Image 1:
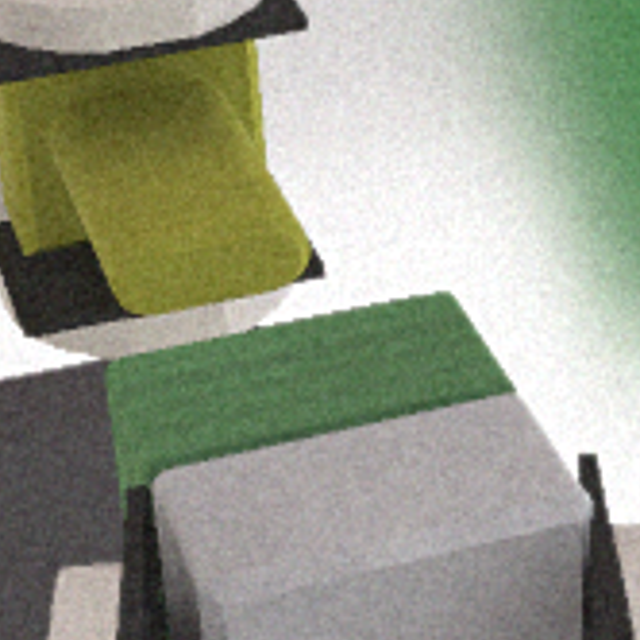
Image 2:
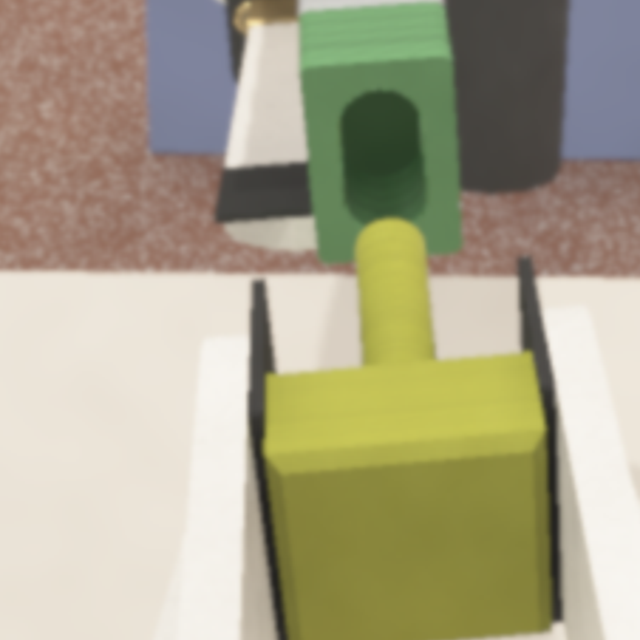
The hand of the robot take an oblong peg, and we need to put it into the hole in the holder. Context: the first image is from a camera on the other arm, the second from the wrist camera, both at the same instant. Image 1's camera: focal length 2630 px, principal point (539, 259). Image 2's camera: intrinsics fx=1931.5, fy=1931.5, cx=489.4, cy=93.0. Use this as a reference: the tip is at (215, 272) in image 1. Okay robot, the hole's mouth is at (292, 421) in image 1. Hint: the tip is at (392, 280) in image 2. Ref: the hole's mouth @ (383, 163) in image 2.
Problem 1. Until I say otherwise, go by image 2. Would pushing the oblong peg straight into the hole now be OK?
Yes. It's lined up and straight, so push it straight in.

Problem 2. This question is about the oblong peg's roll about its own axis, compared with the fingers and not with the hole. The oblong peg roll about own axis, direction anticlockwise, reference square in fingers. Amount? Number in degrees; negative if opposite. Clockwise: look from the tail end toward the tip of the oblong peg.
0
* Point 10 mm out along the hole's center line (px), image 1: (250, 340)
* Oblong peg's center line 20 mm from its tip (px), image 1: (149, 143)
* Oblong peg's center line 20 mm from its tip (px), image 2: (404, 430)
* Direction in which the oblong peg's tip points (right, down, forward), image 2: [-0.09, -0.49, 0.87]
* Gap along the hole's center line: 19.3 mm
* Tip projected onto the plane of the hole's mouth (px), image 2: (383, 163)
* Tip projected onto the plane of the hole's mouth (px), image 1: (292, 421)
